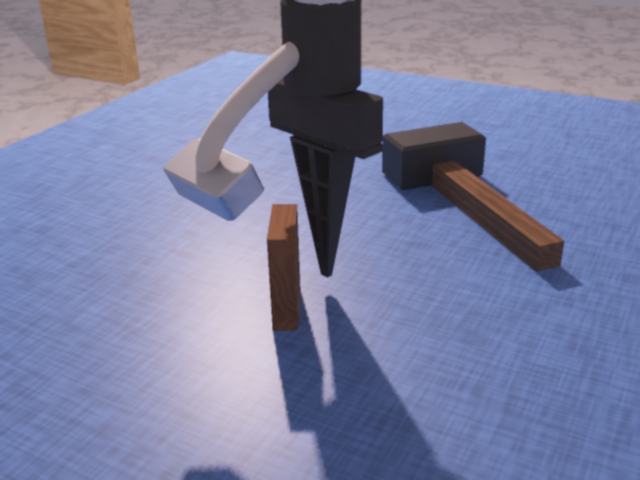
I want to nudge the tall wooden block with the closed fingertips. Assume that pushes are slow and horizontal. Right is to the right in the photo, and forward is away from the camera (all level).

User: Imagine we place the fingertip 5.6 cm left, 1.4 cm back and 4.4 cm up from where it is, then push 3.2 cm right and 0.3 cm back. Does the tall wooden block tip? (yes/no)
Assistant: yes
